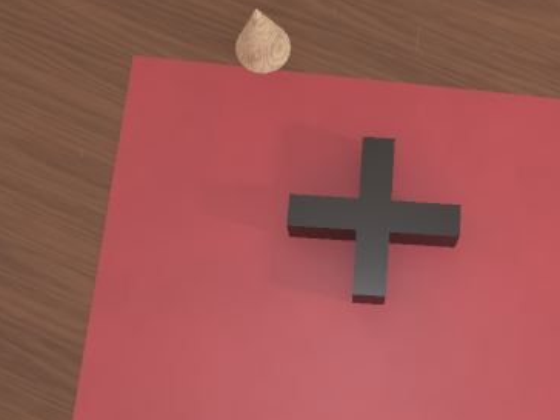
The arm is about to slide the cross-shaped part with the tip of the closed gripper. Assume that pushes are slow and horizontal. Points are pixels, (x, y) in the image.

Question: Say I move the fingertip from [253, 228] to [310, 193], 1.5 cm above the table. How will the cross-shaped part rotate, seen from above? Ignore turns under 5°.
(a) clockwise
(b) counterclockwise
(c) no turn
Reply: a
